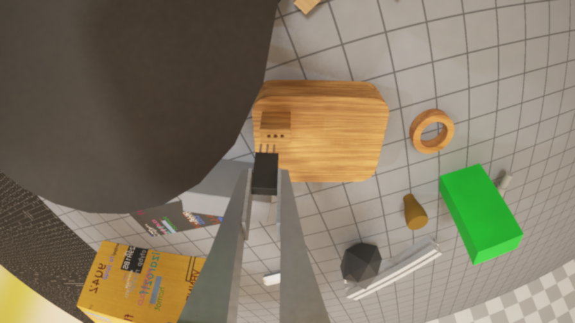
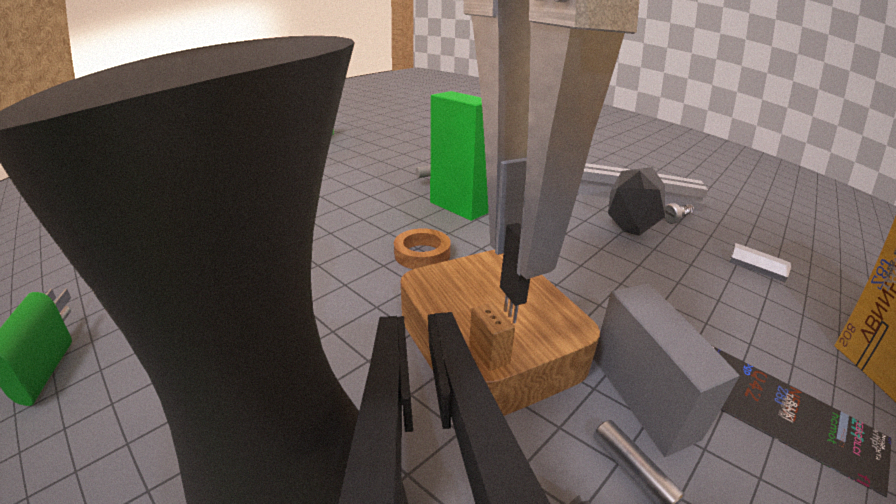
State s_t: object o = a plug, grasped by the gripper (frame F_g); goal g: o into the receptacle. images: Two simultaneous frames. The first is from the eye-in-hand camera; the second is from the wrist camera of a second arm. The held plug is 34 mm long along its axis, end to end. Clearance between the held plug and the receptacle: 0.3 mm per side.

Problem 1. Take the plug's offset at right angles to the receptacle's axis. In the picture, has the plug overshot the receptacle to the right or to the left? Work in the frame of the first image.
It has overshot to the left.

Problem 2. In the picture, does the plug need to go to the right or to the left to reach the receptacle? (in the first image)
It needs to go to the right.

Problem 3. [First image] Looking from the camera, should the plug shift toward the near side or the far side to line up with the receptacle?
Near side
